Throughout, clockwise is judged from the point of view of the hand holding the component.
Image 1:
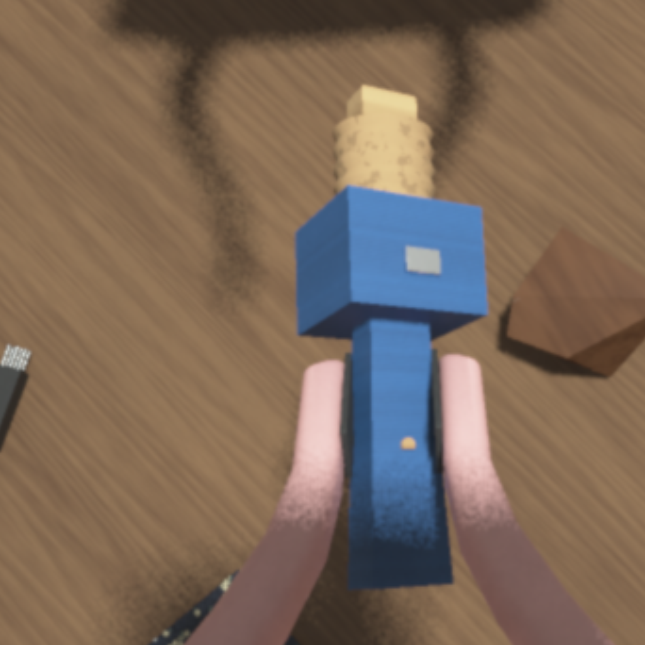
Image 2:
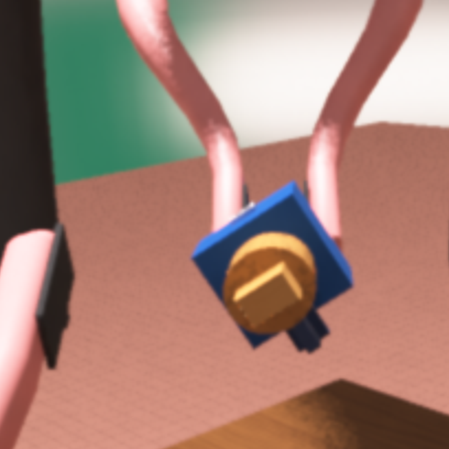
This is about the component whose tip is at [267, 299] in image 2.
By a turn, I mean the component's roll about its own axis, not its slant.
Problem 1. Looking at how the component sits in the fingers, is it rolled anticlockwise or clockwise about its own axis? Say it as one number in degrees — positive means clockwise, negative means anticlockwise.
+29.3
